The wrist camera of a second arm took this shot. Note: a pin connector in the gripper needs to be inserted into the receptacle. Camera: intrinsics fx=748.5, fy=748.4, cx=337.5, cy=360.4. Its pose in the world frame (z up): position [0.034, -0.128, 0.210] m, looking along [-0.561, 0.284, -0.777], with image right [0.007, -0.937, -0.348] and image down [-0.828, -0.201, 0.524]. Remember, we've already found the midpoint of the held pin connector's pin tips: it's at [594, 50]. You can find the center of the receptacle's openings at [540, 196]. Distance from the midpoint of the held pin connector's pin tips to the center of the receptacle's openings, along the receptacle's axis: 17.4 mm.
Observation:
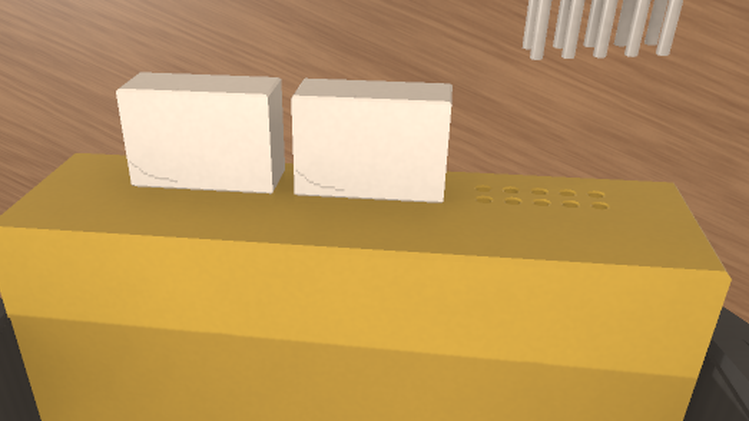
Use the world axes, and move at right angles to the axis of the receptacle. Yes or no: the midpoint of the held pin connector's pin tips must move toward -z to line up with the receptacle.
No
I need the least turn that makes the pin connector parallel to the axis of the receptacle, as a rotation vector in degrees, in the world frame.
[0, 5, 1]
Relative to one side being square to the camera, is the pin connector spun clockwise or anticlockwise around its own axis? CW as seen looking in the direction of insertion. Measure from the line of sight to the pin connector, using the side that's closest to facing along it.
Anticlockwise
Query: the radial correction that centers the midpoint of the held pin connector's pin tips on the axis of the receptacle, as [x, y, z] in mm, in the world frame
[0.0, 3.2, 0.9]
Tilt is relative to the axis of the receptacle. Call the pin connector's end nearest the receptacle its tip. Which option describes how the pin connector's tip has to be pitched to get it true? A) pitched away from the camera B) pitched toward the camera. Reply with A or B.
B
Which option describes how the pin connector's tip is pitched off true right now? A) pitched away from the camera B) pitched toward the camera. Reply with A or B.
A
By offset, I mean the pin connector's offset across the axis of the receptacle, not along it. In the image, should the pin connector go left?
Yes
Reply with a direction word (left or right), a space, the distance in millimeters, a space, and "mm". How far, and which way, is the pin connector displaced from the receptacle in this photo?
right 3.2 mm
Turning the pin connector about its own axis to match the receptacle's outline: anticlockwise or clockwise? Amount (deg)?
11° clockwise
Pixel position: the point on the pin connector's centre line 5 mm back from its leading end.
[604, 2]
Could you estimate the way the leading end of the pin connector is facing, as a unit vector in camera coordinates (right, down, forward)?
[0.02, 0.76, 0.65]
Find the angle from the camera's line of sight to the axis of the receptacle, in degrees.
68
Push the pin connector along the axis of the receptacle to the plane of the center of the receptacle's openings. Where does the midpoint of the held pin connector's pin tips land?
[566, 197]
